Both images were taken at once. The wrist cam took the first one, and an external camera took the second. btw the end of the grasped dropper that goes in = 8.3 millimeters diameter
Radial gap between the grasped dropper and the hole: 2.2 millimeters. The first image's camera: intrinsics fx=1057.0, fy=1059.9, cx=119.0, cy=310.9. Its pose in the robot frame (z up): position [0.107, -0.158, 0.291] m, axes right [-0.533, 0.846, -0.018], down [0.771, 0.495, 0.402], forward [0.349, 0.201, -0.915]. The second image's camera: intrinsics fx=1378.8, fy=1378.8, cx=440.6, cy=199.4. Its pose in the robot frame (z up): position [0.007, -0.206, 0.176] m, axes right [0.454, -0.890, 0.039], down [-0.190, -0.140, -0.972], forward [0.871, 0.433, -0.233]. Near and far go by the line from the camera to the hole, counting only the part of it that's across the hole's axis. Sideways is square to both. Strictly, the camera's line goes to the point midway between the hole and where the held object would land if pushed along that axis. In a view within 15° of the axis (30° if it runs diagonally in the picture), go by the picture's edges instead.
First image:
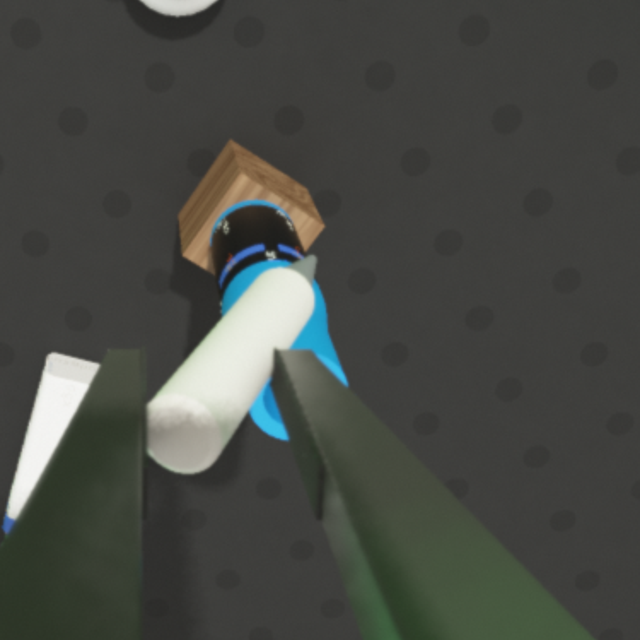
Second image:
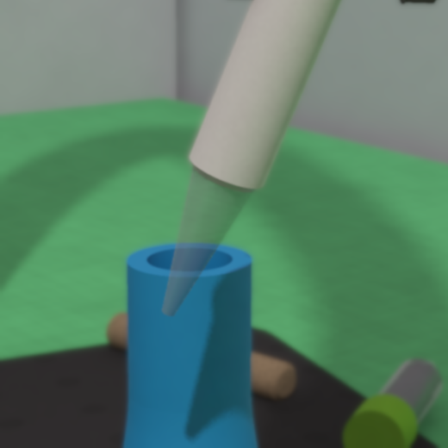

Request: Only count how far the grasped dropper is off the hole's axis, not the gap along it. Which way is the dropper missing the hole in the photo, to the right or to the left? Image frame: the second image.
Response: It's missing it to the left.

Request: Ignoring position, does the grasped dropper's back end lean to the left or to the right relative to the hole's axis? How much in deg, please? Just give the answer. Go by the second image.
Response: 21.1 degrees right

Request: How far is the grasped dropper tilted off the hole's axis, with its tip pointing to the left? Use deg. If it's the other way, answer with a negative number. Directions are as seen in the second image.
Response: 21.1

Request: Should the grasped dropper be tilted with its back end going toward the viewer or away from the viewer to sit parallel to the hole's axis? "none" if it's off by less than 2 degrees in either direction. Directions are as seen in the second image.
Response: away

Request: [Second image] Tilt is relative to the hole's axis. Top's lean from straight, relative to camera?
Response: 4.3° toward the camera.

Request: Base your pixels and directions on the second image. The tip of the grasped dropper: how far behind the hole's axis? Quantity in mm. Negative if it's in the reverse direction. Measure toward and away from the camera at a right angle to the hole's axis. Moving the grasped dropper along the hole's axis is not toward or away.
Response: -27.1

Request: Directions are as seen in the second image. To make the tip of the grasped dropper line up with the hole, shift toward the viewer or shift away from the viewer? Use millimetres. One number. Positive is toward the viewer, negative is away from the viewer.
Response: -27.1

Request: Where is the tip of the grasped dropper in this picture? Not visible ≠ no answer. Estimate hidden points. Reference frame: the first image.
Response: (312, 259)

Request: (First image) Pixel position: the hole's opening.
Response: (297, 396)

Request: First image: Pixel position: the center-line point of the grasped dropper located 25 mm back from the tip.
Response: (275, 307)

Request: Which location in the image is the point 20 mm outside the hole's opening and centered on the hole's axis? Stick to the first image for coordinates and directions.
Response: (314, 453)

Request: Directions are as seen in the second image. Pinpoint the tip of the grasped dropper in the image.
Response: (168, 313)

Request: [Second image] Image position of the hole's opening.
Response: (189, 259)

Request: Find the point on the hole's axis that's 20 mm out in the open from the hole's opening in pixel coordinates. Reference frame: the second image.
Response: (189, 129)

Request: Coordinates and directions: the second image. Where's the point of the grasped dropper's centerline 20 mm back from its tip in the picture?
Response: (223, 177)

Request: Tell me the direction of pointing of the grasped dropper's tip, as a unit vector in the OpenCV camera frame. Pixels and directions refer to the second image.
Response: [-0.40, 0.89, 0.22]

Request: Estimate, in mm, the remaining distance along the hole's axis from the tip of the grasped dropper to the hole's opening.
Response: 0.5 mm

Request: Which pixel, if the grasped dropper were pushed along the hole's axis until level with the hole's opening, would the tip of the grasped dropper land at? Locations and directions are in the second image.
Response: (168, 316)

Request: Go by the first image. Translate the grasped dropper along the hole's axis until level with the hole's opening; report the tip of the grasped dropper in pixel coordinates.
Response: (311, 258)

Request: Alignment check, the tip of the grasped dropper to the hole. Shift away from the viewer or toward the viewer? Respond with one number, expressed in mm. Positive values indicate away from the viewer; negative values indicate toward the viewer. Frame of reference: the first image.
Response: 25.3

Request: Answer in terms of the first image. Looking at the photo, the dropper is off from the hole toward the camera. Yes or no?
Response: Yes
